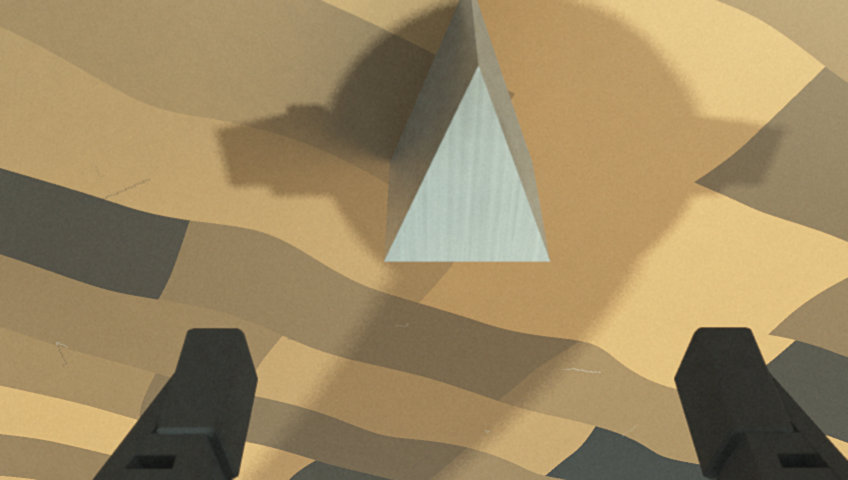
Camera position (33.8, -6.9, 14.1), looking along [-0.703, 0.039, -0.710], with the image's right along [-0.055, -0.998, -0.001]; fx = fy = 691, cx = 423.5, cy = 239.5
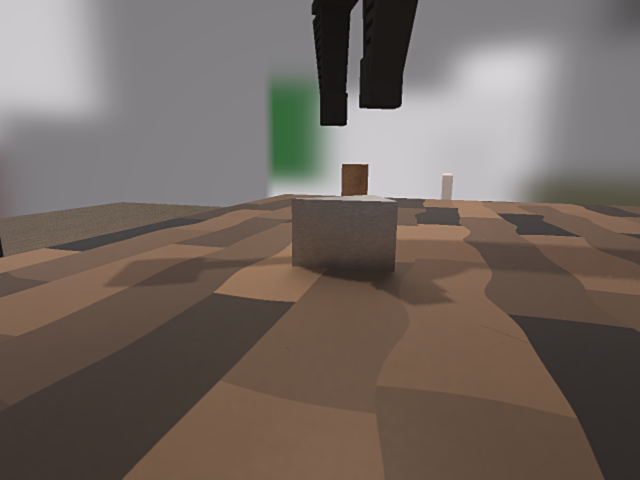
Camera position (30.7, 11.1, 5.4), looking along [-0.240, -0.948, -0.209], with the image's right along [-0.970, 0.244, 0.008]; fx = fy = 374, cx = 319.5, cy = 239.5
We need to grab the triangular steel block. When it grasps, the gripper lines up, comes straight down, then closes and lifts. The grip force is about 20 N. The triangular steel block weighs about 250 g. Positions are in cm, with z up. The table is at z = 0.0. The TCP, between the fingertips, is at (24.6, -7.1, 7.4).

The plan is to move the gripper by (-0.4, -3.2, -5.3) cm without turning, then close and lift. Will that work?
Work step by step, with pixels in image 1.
Open fingertips: (444, 160) and (764, 159)
Their height above the table: 2.1 cm
Way in: a finger hits the triangular steel block at (441, 175).
Answer: No

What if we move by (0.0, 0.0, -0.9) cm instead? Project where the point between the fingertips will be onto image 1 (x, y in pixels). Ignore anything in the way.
(464, 311)

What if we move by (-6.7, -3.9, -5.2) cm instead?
(601, 338)

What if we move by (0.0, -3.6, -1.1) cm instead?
(674, 294)

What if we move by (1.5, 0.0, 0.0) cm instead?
(466, 292)

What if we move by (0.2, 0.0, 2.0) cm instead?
(473, 465)
